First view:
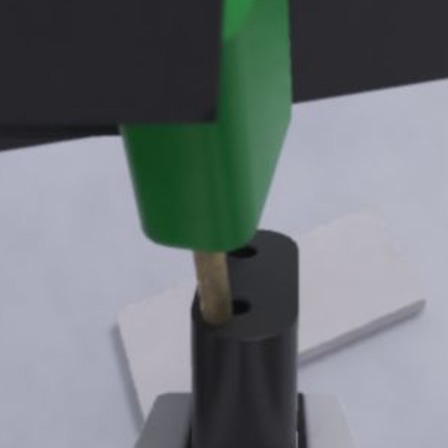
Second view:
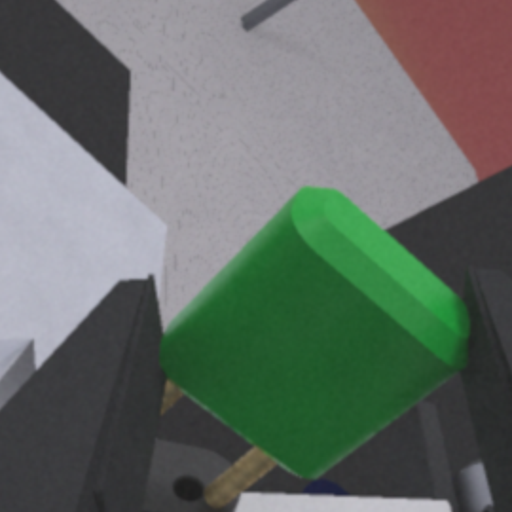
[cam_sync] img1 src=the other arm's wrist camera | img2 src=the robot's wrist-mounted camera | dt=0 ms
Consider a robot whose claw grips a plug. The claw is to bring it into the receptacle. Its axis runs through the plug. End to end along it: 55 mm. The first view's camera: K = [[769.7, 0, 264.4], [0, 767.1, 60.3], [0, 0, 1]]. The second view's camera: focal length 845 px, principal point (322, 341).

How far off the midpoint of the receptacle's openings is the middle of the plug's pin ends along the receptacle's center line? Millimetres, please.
4.7 mm
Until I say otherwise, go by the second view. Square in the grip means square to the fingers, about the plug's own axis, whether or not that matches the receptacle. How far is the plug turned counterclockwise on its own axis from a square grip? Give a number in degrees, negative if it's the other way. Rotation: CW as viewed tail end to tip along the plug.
-13
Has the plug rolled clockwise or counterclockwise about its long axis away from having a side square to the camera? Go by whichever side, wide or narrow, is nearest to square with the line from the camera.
Counterclockwise
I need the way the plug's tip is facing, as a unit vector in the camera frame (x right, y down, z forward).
[-0.66, 0.57, 0.50]
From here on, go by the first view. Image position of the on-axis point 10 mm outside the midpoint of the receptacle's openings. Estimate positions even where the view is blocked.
(238, 219)
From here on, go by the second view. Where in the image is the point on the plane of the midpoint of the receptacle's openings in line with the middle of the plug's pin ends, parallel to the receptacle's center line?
(163, 485)
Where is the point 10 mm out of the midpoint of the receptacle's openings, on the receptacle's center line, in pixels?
(143, 437)
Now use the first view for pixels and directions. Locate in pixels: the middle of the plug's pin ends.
(233, 263)
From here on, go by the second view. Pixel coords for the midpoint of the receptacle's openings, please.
(133, 478)
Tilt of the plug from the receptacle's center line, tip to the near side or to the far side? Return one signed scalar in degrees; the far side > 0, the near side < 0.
+1
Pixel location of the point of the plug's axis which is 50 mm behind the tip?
(374, 286)
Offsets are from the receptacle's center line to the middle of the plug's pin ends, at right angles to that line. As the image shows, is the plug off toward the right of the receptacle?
Yes
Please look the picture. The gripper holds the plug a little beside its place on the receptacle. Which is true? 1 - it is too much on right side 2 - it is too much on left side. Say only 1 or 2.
1
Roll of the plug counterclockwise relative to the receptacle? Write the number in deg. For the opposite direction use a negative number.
-11
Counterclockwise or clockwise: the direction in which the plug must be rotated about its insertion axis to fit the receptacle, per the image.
counterclockwise
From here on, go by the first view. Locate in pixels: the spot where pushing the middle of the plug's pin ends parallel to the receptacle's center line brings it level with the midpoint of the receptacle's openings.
(233, 291)
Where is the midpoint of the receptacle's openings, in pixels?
(238, 276)
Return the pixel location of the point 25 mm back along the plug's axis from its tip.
(219, 143)
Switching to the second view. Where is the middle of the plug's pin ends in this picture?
(168, 466)
